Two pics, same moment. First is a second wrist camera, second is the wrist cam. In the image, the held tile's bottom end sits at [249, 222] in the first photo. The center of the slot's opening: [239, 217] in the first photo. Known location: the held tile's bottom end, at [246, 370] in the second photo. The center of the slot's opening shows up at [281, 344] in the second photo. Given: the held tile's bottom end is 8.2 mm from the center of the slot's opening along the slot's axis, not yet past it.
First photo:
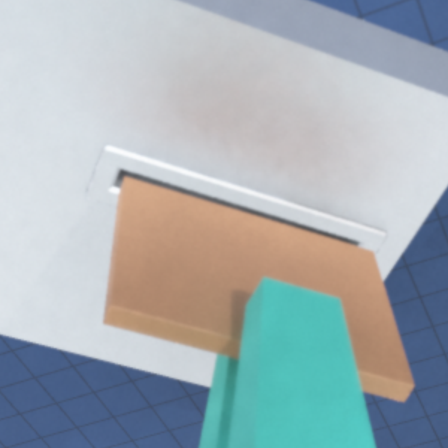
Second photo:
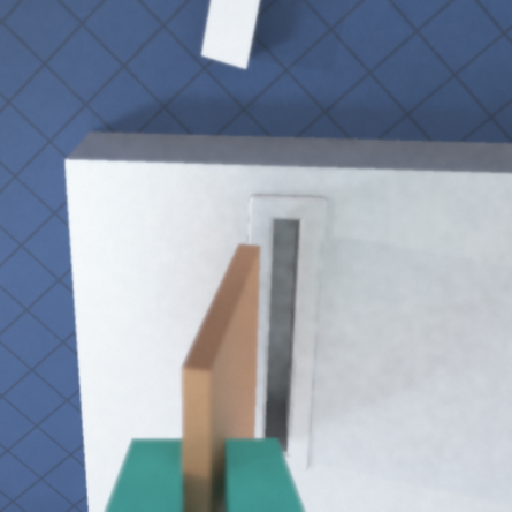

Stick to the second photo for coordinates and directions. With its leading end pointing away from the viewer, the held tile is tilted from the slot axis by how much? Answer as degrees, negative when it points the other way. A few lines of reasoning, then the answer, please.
Leading end at [246, 370]
30 mm back along its center line: [207, 493]
If it were straight, that would be at [240, 497]
The difference has a component of 0.5 px toward the viewer
At about 5.83 px/mm, that's 0.5 / 5.83 = 0.1 mm
Its tail end leans asin(0.1 / 30) = 0° that way
Answer: 0
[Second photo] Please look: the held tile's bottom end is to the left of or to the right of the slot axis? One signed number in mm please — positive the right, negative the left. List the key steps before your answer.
Leading end at [246, 370], slot at [281, 344]
Gap along the axis ≈ 8.2 mm
Pushed straight in, it lands at [248, 345]
Its miss has a component of 33.0 px to the left
Scale that way ≈ 5.45 px/mm
Offset = 33.0 / 5.45 = 6.1 mm
Answer: -6.1
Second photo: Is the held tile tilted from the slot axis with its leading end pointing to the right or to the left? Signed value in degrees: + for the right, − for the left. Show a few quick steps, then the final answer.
Leading end at [246, 370]
30 mm back along its center line: [207, 493]
If it were straight, that would be at [240, 497]
The difference has a component of 32.5 px to the left
At about 7.35 px/mm, that's 32.5 / 7.35 = 4.4 mm
Its tail end leans asin(4.4 / 30) = 8° that way, so its leading end points to the right
Answer: 8
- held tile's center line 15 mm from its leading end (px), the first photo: [255, 270]
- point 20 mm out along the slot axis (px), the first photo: [239, 291]
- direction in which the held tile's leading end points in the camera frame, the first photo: [-0.08, -0.49, 0.87]
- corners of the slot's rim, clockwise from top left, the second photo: [273, 220], [300, 221], [287, 454], [263, 453]
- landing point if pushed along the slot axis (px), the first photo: [249, 194]
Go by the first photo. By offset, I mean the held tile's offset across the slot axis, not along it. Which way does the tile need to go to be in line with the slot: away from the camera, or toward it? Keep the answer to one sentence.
It needs to go away from the camera.
